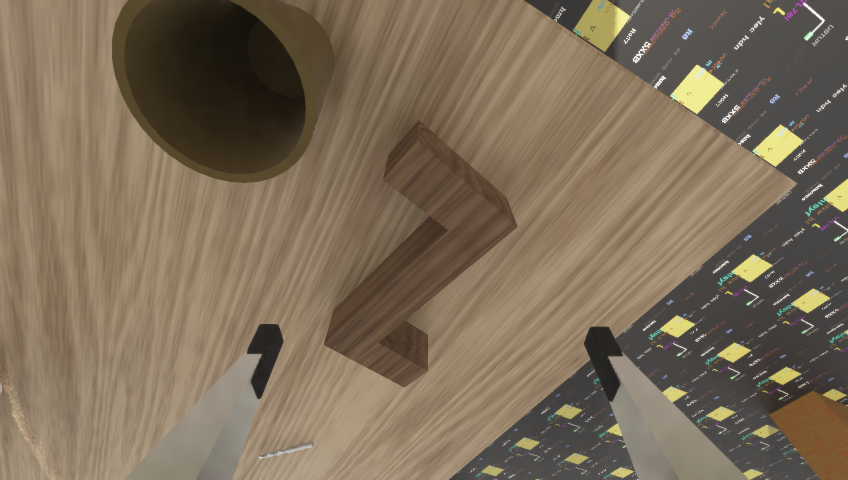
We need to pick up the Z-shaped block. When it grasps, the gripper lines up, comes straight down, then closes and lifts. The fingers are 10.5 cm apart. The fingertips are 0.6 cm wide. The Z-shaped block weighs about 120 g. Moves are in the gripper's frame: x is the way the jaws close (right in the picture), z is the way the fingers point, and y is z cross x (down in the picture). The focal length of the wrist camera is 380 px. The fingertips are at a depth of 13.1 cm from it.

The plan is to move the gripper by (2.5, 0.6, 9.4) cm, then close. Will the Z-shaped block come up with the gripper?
Yes

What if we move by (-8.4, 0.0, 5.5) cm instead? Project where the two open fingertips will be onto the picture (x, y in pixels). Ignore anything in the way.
(138, 241) and (363, 243)

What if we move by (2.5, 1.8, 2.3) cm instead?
(367, 321) and (617, 323)

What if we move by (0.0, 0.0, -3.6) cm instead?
(239, 435) and (633, 438)

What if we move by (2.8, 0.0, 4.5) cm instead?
(376, 255) and (612, 257)
